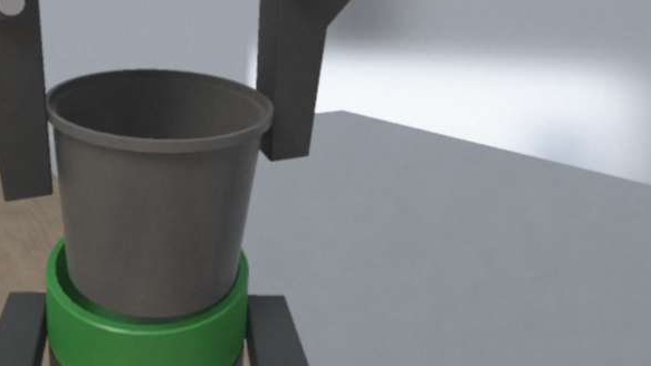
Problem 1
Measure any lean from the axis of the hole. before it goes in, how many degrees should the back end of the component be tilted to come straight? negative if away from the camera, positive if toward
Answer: +3°
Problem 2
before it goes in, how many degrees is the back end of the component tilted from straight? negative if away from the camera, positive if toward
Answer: -3°
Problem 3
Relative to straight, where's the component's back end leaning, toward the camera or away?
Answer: It's leaning away from the camera.
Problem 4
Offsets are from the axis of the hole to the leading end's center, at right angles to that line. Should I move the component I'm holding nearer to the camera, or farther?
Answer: I should move it farther.
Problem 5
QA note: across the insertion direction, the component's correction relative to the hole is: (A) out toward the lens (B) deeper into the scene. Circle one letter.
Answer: B
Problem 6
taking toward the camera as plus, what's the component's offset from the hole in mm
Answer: +5.1 mm
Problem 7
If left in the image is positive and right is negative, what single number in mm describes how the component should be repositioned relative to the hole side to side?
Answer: +1.1 mm
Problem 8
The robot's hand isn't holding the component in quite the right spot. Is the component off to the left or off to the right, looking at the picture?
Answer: It's off to the right.
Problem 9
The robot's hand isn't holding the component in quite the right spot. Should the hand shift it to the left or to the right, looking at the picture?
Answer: It should shift it to the left.
